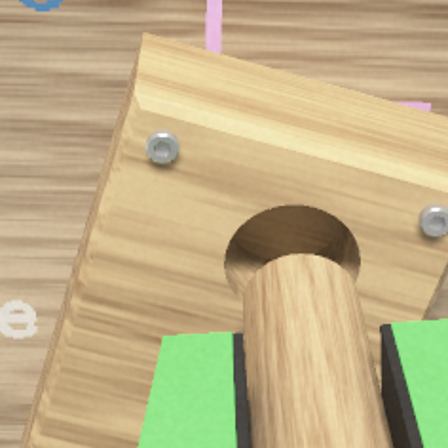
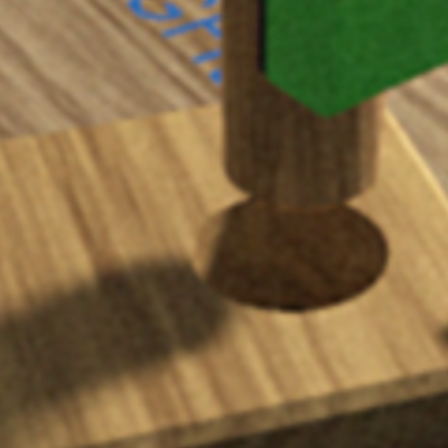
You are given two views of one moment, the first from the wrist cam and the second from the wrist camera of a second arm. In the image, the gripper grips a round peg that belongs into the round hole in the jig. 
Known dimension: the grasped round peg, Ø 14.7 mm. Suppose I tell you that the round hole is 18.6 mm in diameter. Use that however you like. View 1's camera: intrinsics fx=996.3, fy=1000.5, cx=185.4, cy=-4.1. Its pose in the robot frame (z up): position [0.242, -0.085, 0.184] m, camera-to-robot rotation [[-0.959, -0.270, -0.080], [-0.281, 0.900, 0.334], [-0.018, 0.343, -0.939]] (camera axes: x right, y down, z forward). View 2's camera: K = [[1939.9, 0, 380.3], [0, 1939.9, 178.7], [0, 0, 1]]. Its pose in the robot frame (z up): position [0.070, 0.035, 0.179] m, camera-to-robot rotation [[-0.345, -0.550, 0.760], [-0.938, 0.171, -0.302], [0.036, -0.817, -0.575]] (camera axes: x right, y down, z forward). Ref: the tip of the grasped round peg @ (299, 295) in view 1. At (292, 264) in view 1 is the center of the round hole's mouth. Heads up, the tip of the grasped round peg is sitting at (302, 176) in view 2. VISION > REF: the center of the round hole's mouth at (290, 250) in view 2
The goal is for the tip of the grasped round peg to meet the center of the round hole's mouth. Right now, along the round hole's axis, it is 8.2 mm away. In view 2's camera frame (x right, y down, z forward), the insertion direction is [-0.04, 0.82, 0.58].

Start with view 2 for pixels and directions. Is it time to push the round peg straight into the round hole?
Yes. It's lined up and straight, so slide it straight in.
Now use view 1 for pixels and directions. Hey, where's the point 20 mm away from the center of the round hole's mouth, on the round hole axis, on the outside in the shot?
(306, 365)
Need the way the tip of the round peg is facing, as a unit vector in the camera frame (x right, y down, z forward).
[0.02, -0.34, 0.94]
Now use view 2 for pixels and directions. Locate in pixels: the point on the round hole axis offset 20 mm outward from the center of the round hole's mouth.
(292, 69)
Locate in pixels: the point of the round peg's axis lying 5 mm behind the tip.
(303, 130)
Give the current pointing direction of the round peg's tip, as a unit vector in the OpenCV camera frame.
[-0.04, 0.82, 0.57]
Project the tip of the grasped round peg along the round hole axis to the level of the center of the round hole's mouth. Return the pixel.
(301, 247)
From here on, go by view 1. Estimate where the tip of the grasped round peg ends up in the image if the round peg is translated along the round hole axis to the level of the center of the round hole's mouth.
(294, 257)
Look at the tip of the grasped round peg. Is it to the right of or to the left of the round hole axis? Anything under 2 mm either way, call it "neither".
neither
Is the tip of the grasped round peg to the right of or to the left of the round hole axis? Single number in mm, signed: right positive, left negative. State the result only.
0.4
